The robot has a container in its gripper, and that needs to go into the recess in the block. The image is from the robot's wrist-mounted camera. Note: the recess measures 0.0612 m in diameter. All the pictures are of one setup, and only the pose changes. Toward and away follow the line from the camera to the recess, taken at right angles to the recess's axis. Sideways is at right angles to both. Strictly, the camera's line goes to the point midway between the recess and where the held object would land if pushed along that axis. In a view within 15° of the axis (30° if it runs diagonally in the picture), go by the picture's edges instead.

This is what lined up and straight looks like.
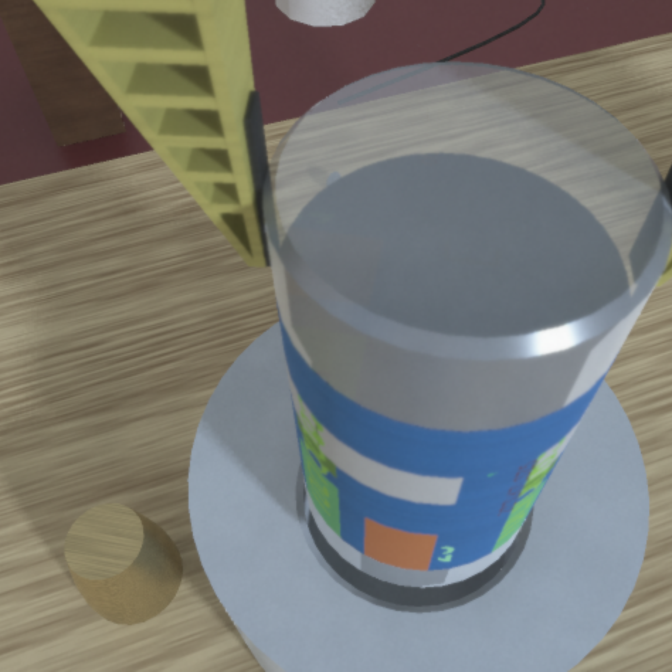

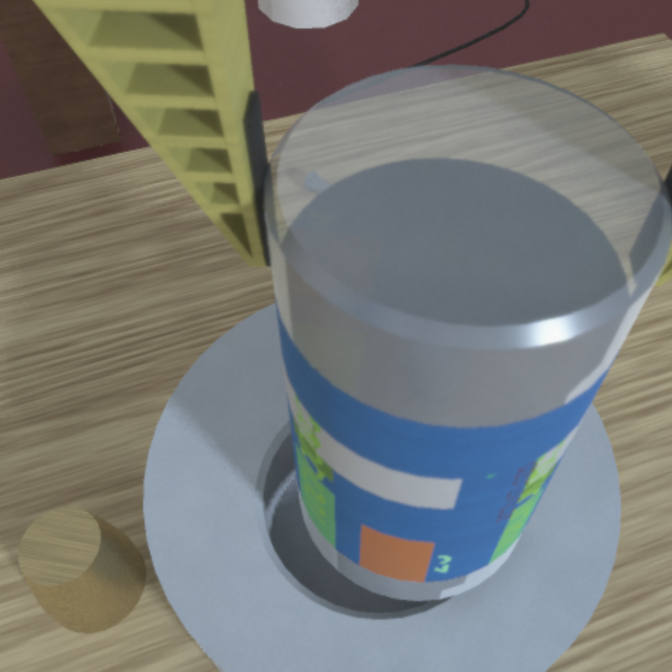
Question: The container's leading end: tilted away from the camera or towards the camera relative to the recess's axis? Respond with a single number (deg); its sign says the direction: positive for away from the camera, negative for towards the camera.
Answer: -2
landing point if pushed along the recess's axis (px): [411, 493]

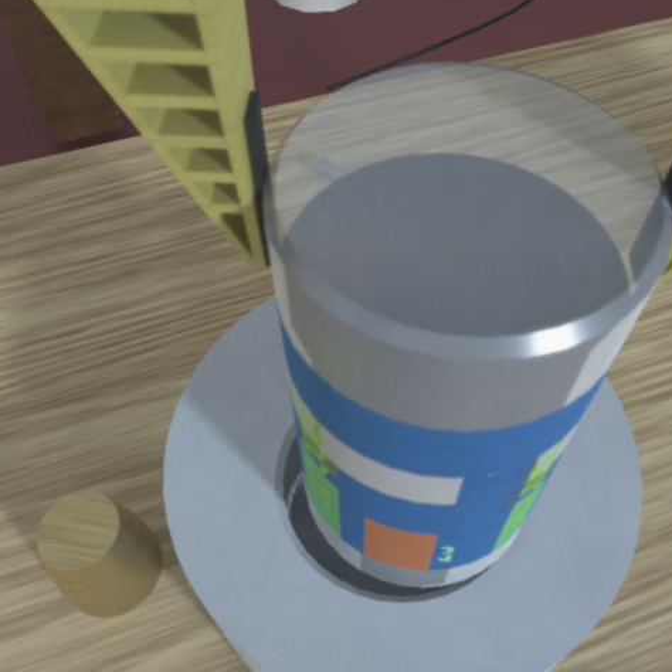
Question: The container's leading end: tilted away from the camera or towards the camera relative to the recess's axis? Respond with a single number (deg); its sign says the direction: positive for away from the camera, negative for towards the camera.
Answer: 0
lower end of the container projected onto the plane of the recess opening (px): [416, 476]

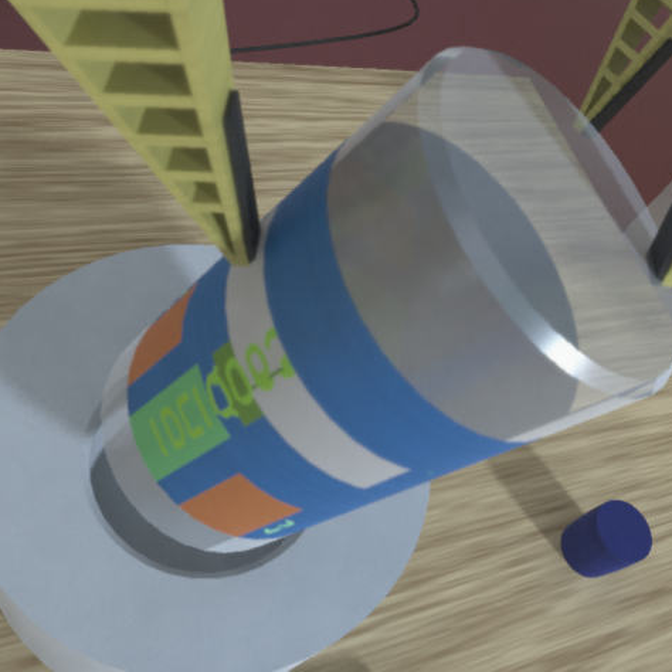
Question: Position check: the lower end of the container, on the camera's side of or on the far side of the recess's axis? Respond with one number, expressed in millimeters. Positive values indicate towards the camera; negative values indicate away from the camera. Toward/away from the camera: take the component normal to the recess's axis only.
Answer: +3
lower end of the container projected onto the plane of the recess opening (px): [203, 463]

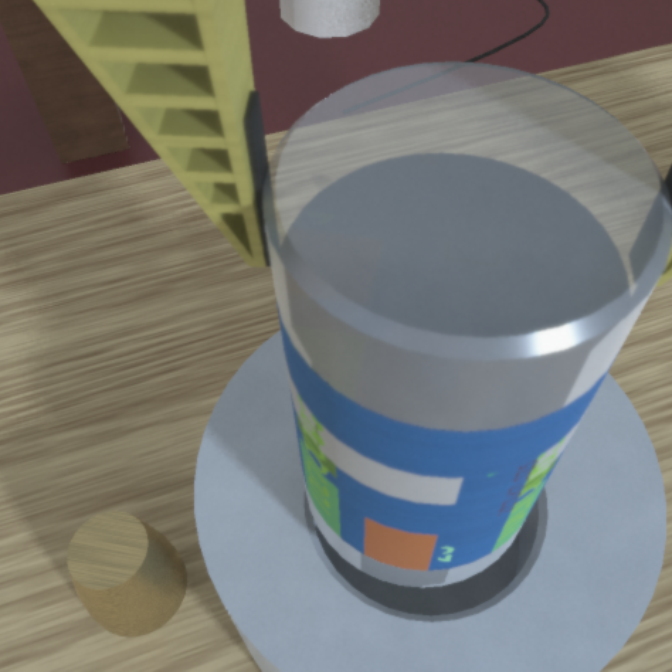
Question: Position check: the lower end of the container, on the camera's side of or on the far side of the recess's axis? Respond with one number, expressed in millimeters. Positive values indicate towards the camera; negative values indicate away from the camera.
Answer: -2
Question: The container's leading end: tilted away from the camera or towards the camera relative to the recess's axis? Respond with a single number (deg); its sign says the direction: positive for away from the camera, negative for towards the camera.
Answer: +1
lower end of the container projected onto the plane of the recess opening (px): [414, 484]

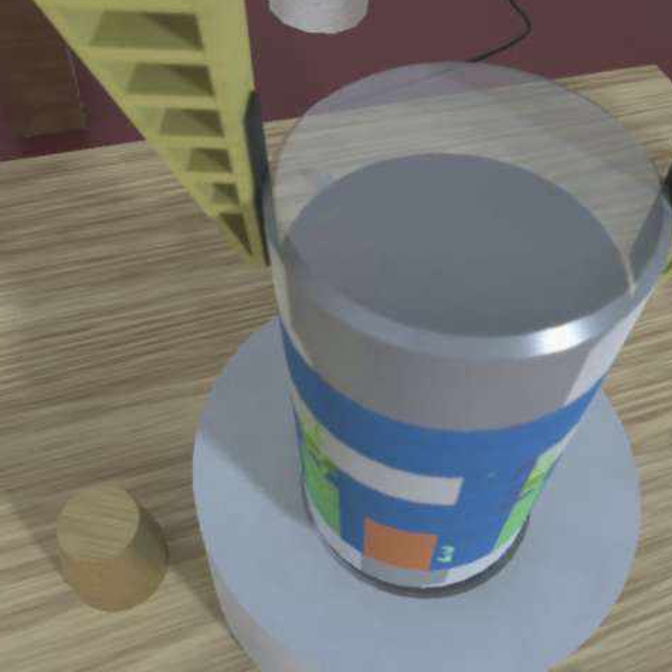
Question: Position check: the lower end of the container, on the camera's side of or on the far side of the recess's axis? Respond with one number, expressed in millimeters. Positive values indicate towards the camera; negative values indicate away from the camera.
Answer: +4
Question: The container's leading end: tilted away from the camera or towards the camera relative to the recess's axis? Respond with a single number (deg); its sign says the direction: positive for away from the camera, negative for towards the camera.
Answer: +3
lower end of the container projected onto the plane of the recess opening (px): [410, 492]

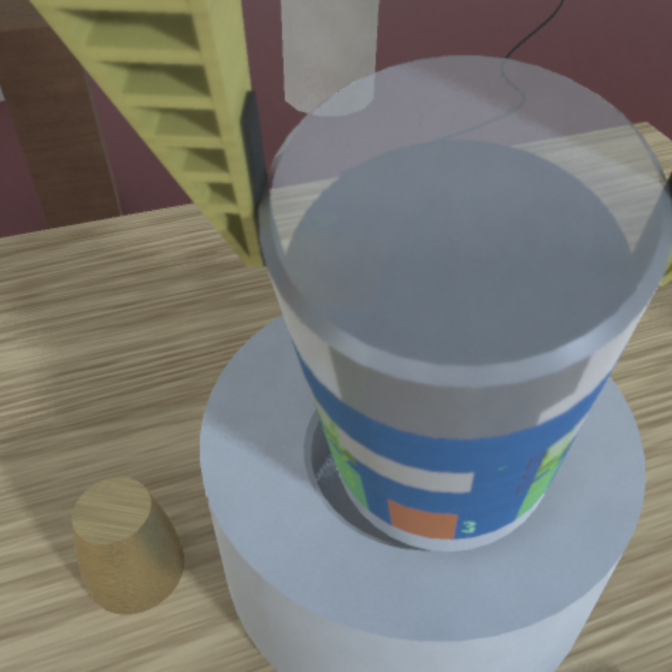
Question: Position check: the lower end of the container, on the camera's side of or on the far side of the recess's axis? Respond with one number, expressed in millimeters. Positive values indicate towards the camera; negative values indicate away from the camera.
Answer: +4
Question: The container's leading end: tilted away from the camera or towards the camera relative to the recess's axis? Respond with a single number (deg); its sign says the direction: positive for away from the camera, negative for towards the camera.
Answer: +18
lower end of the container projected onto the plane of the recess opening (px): [439, 461]
